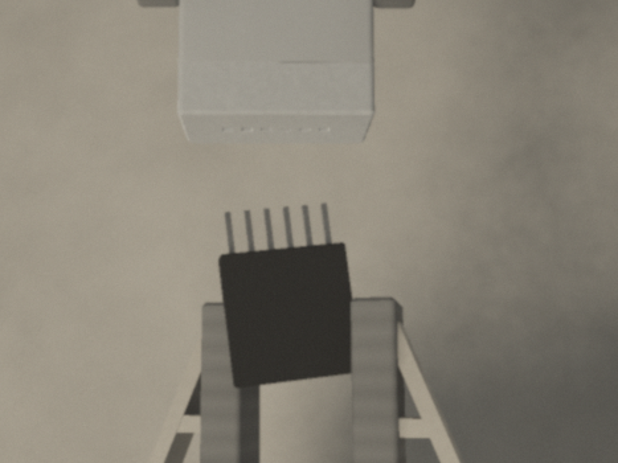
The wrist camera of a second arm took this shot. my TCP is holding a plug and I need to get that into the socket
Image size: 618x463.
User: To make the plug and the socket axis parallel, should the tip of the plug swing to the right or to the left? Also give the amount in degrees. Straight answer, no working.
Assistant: 7 deg right

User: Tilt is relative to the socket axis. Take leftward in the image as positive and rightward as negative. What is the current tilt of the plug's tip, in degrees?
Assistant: 7°

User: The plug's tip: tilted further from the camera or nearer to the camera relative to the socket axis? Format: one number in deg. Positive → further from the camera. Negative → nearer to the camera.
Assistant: -1

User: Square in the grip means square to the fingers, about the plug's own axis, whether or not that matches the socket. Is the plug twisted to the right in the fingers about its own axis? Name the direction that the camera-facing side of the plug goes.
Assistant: yes

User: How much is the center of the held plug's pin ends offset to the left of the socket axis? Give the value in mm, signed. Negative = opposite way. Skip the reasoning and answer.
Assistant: 0

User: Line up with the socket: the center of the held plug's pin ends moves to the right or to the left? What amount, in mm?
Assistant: 0 mm

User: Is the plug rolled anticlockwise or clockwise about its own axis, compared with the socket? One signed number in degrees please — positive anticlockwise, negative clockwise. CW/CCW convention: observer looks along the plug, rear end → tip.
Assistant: -8

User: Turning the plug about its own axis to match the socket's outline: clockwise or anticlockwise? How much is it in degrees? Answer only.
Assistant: 8 deg anticlockwise

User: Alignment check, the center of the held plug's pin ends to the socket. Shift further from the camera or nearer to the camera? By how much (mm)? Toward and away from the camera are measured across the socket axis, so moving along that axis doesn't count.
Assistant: 0 mm
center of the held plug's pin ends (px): (275, 208)
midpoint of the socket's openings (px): (276, 129)
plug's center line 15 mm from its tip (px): (290, 322)
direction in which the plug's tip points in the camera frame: [-0.12, -0.99, 0.09]
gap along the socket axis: 10 mm
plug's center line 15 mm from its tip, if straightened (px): (275, 323)
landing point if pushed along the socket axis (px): (275, 130)
